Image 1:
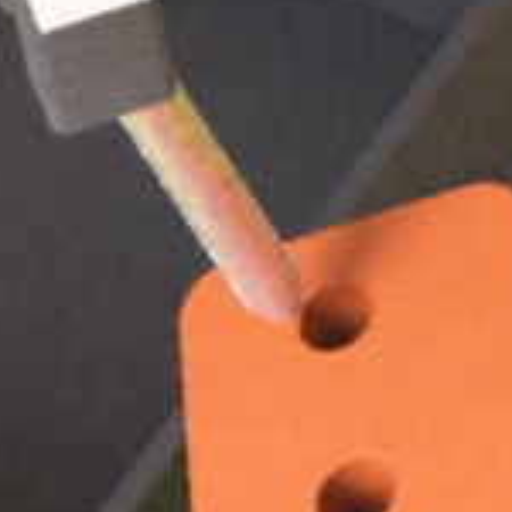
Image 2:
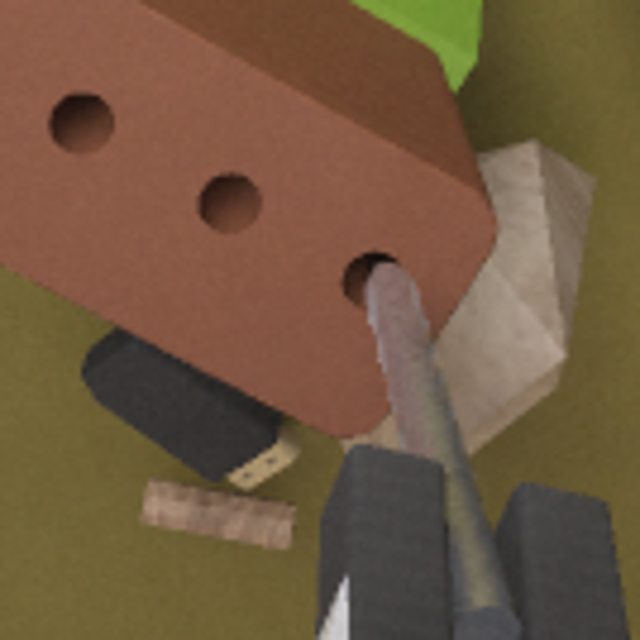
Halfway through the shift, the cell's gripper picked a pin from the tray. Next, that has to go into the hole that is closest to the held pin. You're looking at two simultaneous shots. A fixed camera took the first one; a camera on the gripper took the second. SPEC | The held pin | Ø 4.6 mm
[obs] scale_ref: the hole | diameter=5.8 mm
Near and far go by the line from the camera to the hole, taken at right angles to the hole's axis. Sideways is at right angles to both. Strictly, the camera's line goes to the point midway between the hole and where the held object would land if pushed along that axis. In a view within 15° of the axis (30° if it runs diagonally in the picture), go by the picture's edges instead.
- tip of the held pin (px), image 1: (285, 308)
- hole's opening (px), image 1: (335, 317)
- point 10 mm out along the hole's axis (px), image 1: (283, 236)
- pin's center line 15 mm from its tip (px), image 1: (199, 177)
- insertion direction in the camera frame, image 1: [0.38, 0.60, 0.71]
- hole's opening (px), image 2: (373, 281)
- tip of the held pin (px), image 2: (385, 274)
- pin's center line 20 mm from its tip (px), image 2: (425, 418)
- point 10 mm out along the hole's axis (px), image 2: (384, 344)
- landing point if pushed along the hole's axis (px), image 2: (381, 255)
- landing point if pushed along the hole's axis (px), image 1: (303, 335)
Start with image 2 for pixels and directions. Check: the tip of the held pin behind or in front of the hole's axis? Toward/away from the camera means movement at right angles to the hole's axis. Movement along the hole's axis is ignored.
in front
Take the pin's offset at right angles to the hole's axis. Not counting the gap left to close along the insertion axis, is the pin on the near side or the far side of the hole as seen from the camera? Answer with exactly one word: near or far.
near
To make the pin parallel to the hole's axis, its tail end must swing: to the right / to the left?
left
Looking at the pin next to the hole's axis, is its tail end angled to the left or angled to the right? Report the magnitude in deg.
right, 3°
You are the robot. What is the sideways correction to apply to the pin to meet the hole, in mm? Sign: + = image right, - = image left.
-1.2 mm
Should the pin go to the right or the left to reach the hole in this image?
The left
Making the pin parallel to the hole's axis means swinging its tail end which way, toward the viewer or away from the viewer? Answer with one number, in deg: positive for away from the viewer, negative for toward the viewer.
-1
